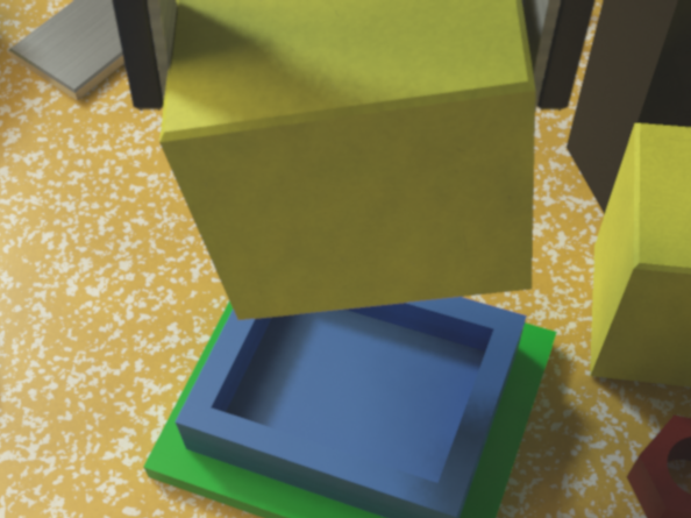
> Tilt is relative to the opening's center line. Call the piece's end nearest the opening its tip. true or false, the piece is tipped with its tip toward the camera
true

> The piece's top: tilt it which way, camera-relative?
Toward the camera.

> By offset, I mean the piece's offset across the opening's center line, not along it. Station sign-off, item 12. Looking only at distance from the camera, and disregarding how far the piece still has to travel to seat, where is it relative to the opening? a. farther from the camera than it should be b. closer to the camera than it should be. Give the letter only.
a

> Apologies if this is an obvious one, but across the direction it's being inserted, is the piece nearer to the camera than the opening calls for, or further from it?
further

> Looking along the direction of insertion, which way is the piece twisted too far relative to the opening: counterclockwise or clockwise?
counterclockwise

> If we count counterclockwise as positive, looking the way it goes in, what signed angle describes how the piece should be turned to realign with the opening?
-22°

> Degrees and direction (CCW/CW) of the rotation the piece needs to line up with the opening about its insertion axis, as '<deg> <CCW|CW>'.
22 CW

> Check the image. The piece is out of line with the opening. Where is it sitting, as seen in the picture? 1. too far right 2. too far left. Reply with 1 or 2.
1

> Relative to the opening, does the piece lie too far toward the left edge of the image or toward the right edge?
It lies too far toward the right edge.

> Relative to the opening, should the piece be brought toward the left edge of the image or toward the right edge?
It should be brought toward the left edge.

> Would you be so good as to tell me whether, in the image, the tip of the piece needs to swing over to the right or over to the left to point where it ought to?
It needs to swing 8° over to the left.

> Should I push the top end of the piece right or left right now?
Right
